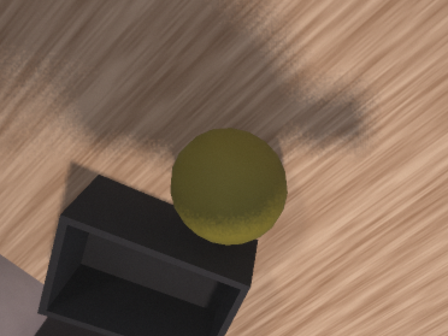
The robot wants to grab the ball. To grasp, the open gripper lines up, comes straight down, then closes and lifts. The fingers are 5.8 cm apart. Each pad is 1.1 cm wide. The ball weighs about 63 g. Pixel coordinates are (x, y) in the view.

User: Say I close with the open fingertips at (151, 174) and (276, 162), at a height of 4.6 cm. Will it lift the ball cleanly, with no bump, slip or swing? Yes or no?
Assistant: No
